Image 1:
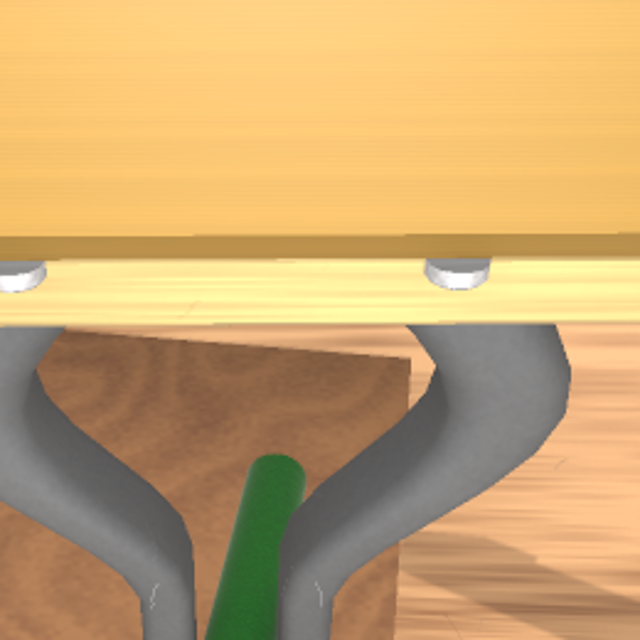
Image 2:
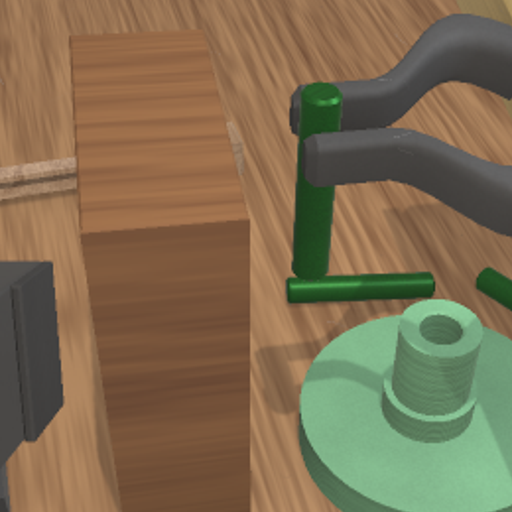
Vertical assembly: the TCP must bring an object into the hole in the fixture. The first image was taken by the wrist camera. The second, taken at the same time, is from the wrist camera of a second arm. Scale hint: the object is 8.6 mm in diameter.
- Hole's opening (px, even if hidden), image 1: x=312, y=162
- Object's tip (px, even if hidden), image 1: x=277, y=476
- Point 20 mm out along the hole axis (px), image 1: x=296, y=227
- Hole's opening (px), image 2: x=441, y=327
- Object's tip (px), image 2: x=309, y=271
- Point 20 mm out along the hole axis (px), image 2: x=451, y=268
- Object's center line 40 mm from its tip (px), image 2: x=319, y=122
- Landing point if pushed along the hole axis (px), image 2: x=306, y=340
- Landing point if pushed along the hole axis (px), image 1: x=294, y=391
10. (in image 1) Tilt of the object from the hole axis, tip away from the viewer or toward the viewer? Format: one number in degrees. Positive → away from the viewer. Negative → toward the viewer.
+0.7
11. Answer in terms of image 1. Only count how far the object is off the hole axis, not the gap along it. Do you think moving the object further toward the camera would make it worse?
No
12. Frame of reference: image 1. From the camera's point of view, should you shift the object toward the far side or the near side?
The near side
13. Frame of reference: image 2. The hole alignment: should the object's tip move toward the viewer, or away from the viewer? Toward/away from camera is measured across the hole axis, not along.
Away
